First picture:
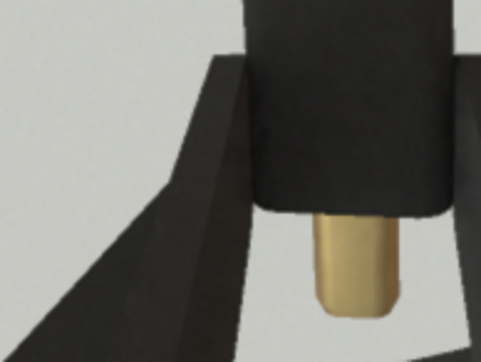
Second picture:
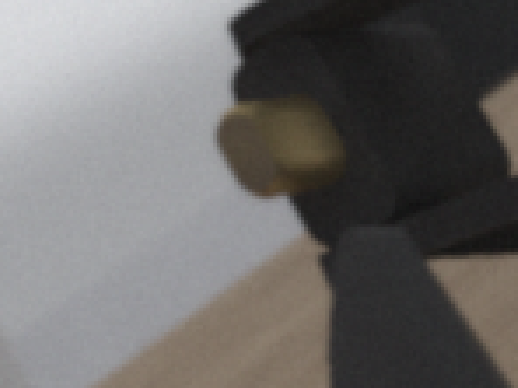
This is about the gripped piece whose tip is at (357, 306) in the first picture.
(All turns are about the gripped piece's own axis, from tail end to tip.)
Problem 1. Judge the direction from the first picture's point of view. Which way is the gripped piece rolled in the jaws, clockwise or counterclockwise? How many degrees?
Clockwise, 8 degrees
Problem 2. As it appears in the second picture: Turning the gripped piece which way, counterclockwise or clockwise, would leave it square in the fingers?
Clockwise
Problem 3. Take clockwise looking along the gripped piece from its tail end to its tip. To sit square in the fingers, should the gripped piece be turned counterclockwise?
Yes
